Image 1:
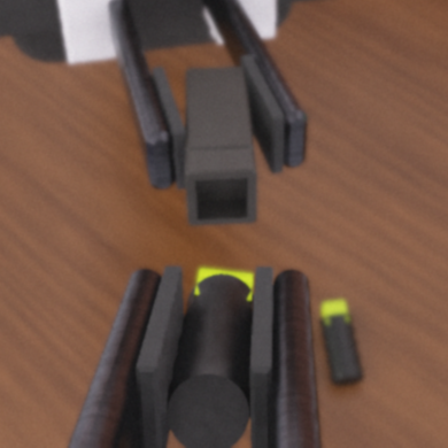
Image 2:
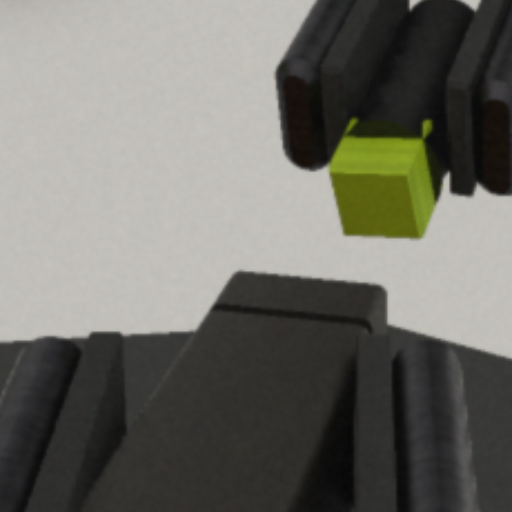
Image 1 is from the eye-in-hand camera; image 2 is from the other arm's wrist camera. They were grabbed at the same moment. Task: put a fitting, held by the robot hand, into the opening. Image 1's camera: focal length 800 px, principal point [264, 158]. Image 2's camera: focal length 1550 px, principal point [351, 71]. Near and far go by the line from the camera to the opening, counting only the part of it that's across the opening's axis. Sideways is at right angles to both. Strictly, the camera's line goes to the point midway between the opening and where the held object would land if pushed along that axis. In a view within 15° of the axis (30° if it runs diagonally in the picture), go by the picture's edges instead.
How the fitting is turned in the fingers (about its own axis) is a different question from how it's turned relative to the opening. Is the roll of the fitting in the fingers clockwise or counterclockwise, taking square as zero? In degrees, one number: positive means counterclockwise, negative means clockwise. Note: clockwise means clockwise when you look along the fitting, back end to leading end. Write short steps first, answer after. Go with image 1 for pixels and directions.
Across its leading end, its midline runs from [198, 290] to [248, 296]
Square in the fingers, that would run from [198, 293] to [249, 293]
So it's rolled about 7° clockwise
=> -7

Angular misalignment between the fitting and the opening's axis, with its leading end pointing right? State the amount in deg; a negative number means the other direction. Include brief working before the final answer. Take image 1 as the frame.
Leading end at [223, 293]
20 mm back along its center line: [214, 369]
If it were straight, that would be at [229, 403]
The difference has a component of 13.2 px left
At about 7.7 px/mm, that's 13.2 / 7.7 = 1.7 mm
Its back end leans asin(1.7 / 20) = 5° that way, so its leading end points right
=> 5

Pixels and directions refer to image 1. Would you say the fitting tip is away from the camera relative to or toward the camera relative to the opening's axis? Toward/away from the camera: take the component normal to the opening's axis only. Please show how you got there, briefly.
Image 1: leading end at [223, 293], opening at [221, 199]
Image 2: leading end at [374, 206], opening at [309, 347]
Let g be the gap along the axis, d the offset away from image 1's camera, and s the offset to the right in image 1
s ≈ -0.4 mm
In image 1 it looks 14.2 mm out along the axis: 0.64 g + 0.77 d = 14.2
In image 2 it looks 14.5 mm out along the axis: 0.51 g - 0.79 d - 0.34 s = 14.5
Solving: g = 24.8 mm, d = -2.2 mm
=> Toward

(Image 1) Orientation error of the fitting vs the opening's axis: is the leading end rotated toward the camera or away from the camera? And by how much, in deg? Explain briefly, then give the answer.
Leading end at [223, 293]
20 mm back along its center line: [214, 369]
If it were straight, that would be at [229, 403]
The difference has a component of 28.8 px toward the camera
At about 4.85 px/mm, that's 28.8 / 4.85 = 5.9 mm
Its back end leans asin(5.9 / 20) = 17° that way, so its leading end points away from the camera
=> Away, 17°

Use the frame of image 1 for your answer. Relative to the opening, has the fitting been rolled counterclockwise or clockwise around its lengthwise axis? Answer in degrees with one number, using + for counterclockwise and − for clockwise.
-7

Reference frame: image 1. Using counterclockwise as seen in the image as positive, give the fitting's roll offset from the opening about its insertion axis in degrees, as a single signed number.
-7

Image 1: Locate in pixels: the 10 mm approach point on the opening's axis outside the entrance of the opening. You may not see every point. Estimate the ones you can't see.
[223, 237]

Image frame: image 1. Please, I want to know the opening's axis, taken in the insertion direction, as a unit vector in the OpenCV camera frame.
[-0.07, -0.60, 0.80]

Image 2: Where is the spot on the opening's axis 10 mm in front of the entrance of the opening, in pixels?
[336, 294]

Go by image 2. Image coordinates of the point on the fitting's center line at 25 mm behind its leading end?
[438, 60]

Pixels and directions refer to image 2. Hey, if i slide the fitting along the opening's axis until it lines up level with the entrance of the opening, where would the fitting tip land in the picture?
[314, 323]

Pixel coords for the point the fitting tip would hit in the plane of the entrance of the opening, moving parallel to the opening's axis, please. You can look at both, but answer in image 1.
[219, 190]
